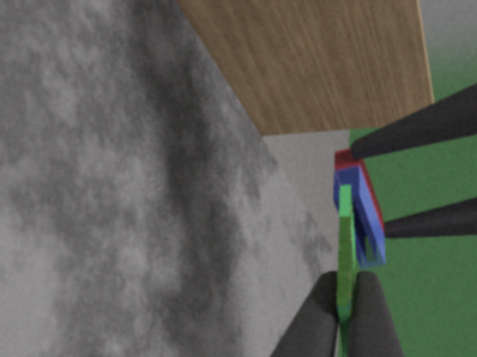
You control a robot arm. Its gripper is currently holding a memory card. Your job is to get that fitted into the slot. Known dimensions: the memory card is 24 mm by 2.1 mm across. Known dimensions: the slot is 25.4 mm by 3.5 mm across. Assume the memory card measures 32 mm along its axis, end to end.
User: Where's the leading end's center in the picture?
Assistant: (349, 228)
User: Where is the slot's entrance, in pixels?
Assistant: (360, 234)
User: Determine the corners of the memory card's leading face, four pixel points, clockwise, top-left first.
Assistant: (340, 184), (350, 184), (356, 266), (347, 267)
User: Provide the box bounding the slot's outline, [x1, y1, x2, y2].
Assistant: [342, 202, 376, 263]
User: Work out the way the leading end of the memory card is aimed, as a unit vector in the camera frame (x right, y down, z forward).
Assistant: [0.00, -0.74, 0.67]
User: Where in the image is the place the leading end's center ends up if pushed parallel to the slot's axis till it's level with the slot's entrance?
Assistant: (349, 129)
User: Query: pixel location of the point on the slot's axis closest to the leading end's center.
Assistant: (361, 332)
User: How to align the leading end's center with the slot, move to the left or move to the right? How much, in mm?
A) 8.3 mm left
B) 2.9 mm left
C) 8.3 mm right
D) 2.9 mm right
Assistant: D
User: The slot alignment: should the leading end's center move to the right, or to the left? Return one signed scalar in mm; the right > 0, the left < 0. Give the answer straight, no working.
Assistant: 2.9
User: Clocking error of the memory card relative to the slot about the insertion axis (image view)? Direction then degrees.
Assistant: CW 13.0 deg
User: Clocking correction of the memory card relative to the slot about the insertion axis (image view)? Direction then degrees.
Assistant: CCW 13.0 deg
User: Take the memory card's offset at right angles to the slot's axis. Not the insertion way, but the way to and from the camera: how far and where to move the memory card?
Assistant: 36.8 mm farther from the camera
